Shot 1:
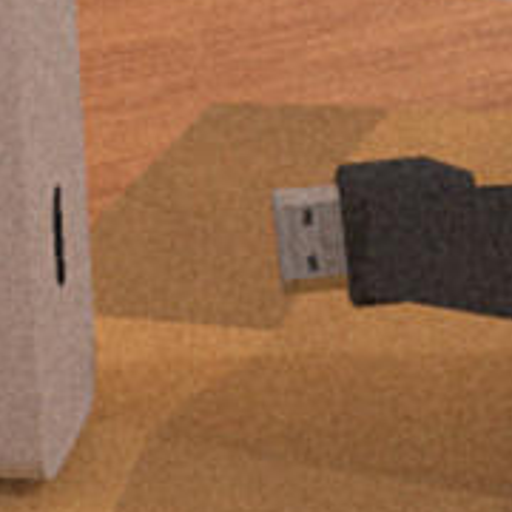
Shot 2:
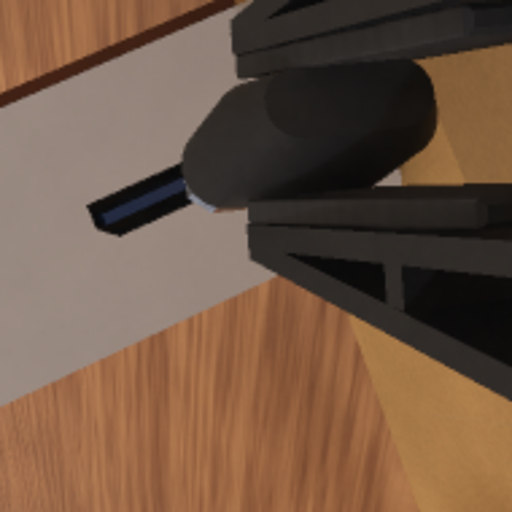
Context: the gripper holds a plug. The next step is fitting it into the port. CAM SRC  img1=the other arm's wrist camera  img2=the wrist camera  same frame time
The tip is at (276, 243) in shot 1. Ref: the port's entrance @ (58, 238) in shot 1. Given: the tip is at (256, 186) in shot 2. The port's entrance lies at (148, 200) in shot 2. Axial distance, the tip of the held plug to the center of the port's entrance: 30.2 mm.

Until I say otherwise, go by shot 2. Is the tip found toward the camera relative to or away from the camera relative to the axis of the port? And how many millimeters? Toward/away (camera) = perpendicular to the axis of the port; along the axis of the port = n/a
0.0 mm
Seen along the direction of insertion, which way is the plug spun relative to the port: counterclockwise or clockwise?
It's spun clockwise.
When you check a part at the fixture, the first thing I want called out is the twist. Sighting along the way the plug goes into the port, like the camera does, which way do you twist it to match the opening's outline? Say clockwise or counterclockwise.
counterclockwise
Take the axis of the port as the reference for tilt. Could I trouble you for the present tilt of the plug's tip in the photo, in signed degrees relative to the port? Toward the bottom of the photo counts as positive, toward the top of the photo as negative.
+12.8°
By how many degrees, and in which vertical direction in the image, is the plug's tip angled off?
12.8° down
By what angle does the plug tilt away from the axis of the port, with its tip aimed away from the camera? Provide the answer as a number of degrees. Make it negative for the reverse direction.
6.5
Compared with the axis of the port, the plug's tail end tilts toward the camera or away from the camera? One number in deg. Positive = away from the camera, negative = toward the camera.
-6.5
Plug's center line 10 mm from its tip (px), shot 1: (351, 235)
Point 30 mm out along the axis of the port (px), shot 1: (275, 243)
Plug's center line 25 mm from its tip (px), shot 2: (341, 105)
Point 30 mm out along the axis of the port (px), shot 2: (255, 184)
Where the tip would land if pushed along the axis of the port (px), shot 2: (148, 201)
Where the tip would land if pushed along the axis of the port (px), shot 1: (58, 237)
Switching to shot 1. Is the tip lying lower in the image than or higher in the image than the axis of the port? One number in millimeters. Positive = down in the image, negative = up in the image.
0.0
